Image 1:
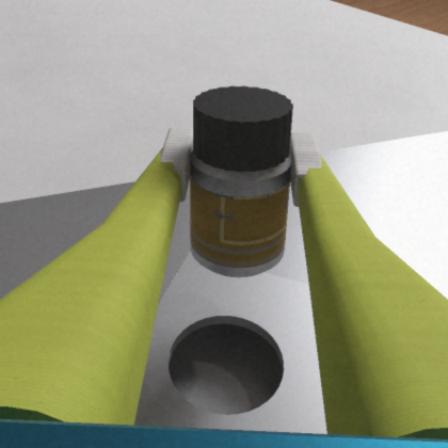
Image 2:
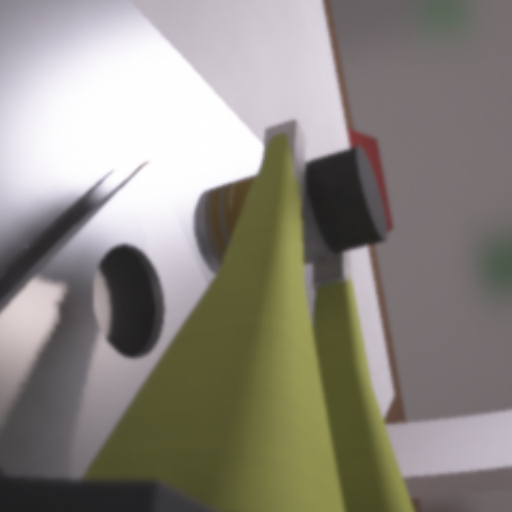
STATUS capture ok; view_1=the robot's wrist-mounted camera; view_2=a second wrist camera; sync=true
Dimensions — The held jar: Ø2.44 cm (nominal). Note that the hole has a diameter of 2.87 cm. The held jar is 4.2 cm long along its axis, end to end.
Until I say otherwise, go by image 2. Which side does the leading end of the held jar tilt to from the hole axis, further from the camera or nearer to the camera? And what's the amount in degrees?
2.2° nearer
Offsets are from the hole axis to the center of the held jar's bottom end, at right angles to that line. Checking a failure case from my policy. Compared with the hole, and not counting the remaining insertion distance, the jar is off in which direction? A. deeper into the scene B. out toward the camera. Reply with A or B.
A
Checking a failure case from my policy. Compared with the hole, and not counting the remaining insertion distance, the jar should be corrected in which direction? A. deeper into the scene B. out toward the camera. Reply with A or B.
B
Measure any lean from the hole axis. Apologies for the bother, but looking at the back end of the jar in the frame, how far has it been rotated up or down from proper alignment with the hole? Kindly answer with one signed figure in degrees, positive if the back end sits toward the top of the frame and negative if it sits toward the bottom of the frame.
+5.5°
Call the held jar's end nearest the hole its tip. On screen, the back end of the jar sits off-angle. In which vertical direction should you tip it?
Down
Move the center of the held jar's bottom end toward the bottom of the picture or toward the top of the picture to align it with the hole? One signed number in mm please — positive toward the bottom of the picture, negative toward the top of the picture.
+13.1
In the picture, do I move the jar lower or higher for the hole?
Move it lower in the picture.
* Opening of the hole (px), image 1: (226, 360)
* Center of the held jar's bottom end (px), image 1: (237, 252)
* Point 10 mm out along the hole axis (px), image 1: (228, 332)
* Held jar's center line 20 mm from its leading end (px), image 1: (239, 185)
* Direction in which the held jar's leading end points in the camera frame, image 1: [-0.03, 0.92, 0.40]
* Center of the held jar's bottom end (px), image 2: (213, 237)
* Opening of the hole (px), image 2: (131, 301)
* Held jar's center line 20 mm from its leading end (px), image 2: (286, 217)
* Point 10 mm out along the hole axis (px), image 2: (164, 297)
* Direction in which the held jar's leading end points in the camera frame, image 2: [-0.94, 0.28, 0.19]
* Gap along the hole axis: 18.5 mm
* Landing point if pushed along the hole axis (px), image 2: (155, 246)
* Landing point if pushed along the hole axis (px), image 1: (232, 303)
